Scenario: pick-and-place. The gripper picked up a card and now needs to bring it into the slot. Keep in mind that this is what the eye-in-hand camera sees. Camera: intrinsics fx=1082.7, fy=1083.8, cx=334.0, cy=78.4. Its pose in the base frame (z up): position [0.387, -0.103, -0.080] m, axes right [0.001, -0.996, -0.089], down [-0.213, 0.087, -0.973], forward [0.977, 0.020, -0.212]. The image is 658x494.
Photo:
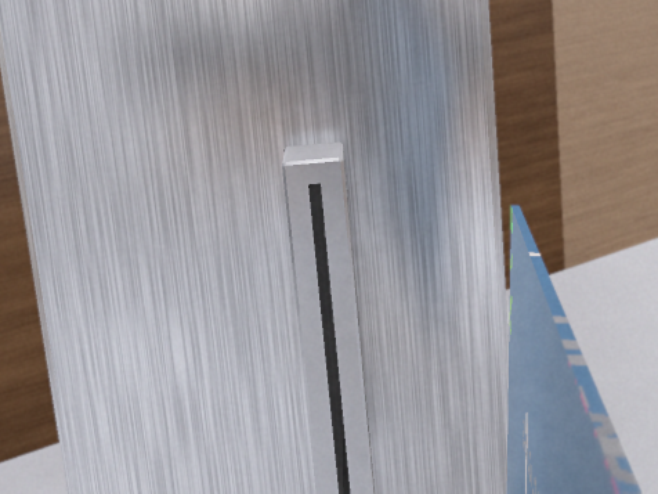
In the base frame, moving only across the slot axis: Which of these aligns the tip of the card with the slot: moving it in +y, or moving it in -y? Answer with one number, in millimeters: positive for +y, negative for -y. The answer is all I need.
20.7
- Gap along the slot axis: 28.0 mm
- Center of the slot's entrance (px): (332, 371)
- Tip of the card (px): (511, 443)
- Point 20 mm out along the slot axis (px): (332, 449)
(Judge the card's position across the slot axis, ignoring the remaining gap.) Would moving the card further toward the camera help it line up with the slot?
No
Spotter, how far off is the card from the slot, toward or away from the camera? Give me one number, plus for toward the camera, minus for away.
+2.7 mm
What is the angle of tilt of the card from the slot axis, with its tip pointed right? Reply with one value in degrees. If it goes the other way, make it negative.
4.6
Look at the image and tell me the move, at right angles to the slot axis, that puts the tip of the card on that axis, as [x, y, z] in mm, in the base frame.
[0.0, 20.7, -3.8]
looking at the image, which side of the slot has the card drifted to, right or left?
right
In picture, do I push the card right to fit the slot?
No
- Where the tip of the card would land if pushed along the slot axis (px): (479, 333)
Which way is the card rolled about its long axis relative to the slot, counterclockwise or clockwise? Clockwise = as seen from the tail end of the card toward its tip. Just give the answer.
Clockwise
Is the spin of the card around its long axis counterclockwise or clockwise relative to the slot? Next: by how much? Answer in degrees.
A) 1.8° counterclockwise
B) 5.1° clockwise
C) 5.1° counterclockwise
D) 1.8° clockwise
B
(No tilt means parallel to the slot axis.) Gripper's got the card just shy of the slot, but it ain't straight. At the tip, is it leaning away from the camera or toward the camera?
Away
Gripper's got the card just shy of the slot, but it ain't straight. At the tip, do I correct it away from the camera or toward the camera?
Toward
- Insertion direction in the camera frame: [0.00, -0.21, 0.98]
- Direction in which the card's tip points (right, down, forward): [0.11, -0.03, 0.99]
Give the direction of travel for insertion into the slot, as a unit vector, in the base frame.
[1.00, 0.00, 0.00]
